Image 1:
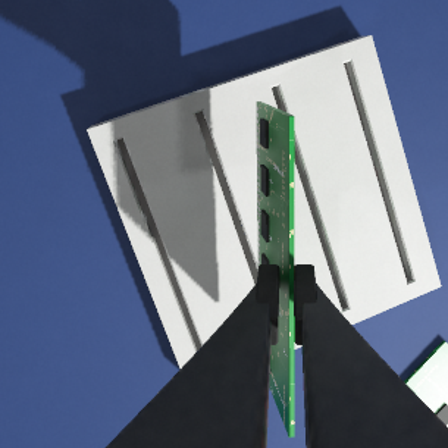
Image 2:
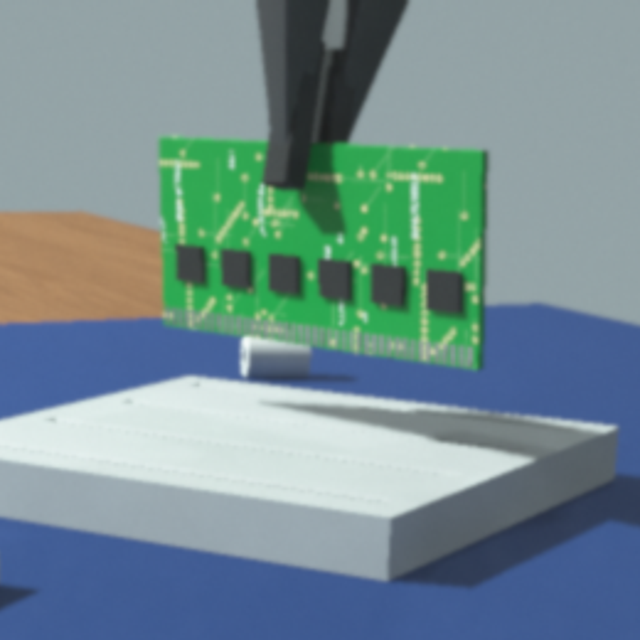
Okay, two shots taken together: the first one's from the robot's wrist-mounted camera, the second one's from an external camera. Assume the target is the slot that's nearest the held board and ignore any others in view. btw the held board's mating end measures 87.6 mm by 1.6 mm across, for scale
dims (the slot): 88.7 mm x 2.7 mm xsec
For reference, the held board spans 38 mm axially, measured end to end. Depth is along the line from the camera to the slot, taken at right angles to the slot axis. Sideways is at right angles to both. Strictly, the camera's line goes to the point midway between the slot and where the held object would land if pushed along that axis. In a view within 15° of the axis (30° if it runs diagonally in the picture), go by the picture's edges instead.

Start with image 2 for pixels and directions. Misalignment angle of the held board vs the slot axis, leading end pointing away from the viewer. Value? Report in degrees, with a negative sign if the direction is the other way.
+1

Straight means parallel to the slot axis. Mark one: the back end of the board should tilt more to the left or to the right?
right

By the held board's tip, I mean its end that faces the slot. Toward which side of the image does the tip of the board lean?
Right

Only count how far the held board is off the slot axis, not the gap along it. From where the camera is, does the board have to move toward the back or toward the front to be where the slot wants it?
back

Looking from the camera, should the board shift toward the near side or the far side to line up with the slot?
Far side

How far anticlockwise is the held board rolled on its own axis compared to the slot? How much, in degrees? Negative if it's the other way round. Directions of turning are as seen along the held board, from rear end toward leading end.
-17

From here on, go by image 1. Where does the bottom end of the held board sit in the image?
(259,235)

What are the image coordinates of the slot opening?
(239,230)

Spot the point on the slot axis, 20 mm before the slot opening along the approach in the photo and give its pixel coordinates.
(248,249)

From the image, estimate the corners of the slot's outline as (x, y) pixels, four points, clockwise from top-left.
(196,116), (203,114), (280,334), (273,337)

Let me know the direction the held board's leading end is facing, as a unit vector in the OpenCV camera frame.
[-0.26, -0.14, 0.95]

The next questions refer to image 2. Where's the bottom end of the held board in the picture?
(311,345)

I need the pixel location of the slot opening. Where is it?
(312,424)

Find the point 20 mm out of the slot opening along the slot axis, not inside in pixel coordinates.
(316,323)

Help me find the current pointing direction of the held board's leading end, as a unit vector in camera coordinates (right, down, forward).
[0.03, 0.94, 0.33]

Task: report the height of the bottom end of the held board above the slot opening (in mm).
16

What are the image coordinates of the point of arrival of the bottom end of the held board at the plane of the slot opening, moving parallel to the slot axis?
(308,428)

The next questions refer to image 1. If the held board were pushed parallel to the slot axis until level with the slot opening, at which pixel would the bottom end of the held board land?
(251,220)

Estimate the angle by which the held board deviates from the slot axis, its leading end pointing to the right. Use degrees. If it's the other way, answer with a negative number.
-2

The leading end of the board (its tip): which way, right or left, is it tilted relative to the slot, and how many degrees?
Left, 2°
